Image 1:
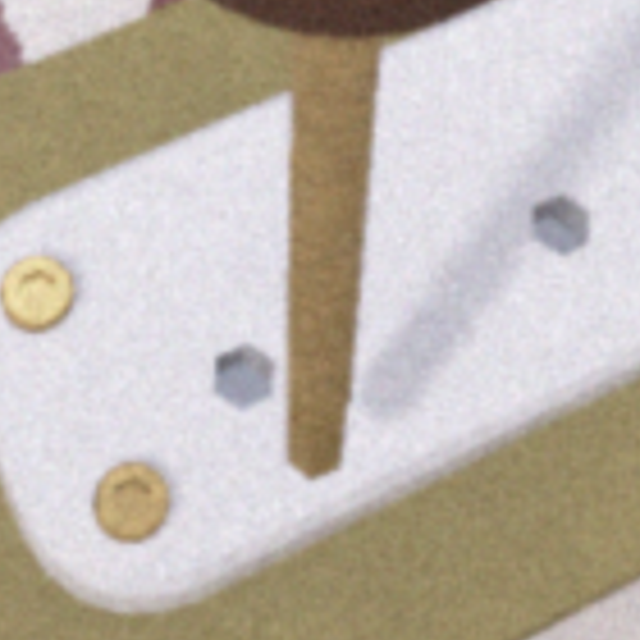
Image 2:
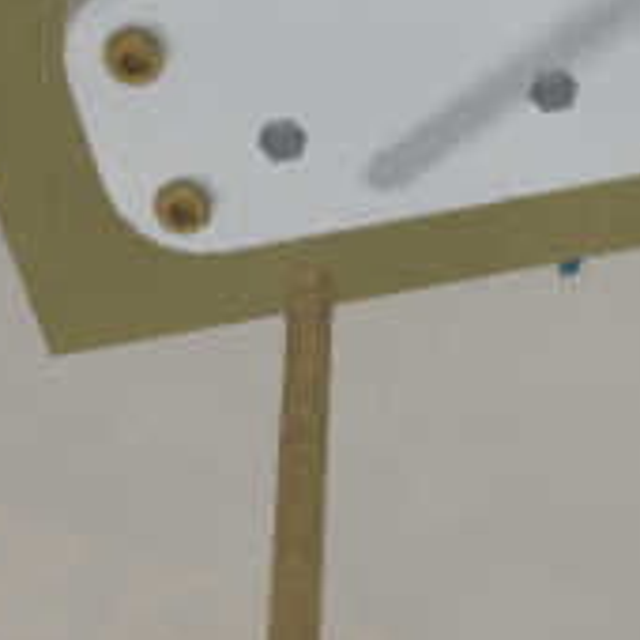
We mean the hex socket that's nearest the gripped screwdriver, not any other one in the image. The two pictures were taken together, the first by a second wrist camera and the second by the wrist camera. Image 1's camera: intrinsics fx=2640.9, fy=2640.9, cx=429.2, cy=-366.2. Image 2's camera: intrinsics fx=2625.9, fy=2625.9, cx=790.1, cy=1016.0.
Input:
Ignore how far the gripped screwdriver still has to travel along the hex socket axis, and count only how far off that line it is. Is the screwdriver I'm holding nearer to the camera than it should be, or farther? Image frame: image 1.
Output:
It's nearer than it should be.
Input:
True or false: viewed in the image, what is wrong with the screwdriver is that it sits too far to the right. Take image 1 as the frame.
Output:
True
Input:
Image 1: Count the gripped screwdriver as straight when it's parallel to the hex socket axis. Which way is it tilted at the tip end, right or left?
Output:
right
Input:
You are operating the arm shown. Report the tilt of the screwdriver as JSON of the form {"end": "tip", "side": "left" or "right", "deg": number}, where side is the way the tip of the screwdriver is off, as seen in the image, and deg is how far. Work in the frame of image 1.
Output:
{"end": "tip", "side": "right", "deg": 6}
